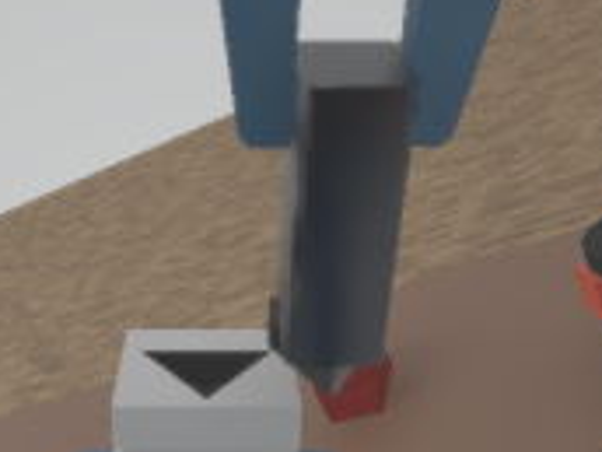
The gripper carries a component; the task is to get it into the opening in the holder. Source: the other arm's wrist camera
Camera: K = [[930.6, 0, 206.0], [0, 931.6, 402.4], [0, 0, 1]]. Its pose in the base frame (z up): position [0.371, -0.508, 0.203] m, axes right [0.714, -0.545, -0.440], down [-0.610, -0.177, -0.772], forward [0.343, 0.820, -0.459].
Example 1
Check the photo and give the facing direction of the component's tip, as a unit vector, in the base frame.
[-0.29, 0.35, -0.89]

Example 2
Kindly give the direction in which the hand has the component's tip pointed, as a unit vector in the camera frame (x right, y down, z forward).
[0.00, 0.80, 0.59]

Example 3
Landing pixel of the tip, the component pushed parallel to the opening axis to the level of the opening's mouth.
(323, 375)

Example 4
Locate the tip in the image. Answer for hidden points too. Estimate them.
(323, 363)

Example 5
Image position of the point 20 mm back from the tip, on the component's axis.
(334, 242)

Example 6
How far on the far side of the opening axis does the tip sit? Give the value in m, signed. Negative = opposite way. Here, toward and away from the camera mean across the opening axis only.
-0.0031

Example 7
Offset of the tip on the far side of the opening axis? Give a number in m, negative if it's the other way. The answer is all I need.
-0.0031

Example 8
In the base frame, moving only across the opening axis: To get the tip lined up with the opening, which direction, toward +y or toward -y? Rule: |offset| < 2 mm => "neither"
+y

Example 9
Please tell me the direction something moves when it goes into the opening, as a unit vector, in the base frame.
[-0.41, 0.19, -0.89]

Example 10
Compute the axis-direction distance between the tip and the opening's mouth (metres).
0.0020

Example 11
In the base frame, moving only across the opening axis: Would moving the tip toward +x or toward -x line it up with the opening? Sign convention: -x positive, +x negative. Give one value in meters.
0.0101

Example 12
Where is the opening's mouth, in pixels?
(206, 364)

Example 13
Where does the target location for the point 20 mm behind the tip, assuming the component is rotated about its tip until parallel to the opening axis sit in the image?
(331, 231)

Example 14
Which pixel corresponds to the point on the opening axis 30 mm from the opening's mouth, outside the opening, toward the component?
(206, 167)

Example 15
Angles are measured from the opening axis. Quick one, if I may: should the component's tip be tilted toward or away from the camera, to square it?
Toward
